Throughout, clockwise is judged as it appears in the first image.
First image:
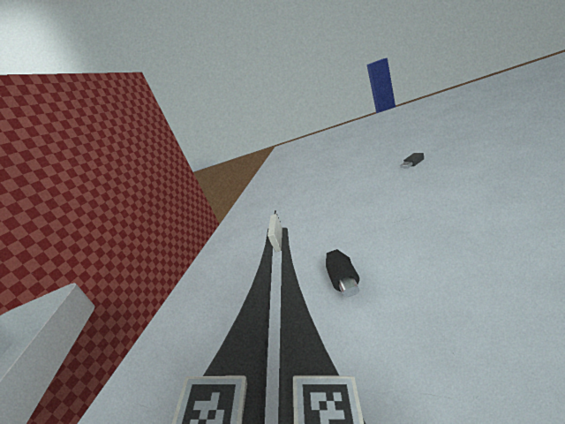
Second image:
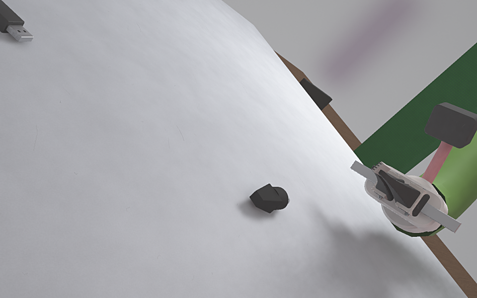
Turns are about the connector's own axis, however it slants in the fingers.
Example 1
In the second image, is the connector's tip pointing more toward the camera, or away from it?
toward

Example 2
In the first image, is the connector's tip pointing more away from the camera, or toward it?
away

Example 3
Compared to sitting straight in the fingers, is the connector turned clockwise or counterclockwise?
counterclockwise
